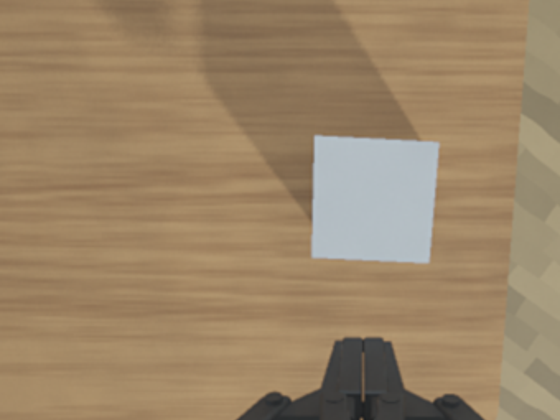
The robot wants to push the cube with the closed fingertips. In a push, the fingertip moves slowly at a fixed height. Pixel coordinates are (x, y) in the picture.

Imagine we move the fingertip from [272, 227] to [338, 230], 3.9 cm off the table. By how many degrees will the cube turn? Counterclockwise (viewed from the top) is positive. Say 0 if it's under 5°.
12
